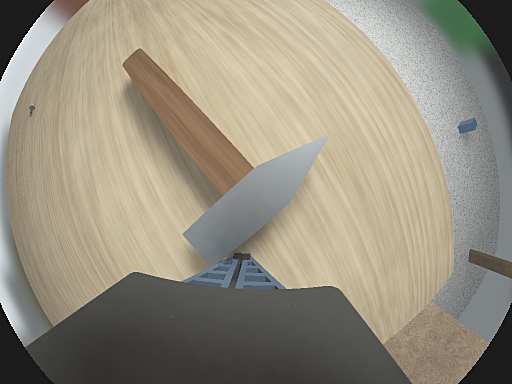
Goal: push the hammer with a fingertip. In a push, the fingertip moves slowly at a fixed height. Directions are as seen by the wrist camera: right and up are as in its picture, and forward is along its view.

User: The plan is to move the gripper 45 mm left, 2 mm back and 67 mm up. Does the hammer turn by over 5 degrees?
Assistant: Yes

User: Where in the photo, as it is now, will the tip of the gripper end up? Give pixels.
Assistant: (179, 170)
